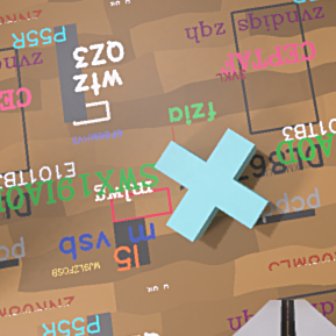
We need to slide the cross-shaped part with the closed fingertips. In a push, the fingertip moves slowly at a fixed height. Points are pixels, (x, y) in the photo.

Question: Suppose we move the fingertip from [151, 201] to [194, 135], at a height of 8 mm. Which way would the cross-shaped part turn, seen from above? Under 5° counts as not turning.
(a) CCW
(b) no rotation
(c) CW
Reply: c
